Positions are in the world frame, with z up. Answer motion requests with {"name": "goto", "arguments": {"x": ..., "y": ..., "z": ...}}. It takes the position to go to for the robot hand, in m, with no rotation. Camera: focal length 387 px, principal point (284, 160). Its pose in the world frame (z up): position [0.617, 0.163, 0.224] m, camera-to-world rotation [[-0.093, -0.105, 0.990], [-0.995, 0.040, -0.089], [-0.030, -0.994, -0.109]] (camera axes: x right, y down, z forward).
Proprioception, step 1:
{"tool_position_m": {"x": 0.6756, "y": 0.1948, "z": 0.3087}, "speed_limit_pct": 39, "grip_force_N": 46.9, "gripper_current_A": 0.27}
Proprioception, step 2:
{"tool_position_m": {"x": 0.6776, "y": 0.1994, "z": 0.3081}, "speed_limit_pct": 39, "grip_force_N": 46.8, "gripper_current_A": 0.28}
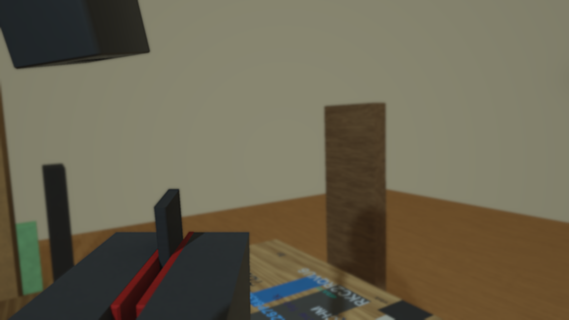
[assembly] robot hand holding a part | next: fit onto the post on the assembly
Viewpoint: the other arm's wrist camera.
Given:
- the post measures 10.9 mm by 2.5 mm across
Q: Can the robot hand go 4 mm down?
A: {"name": "goto", "arguments": {"x": 0.6776, "y": 0.1994, "z": 0.3041}}
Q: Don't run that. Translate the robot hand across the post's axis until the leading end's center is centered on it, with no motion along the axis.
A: {"name": "goto", "arguments": {"x": 0.6810, "y": 0.1892, "z": 0.3086}}
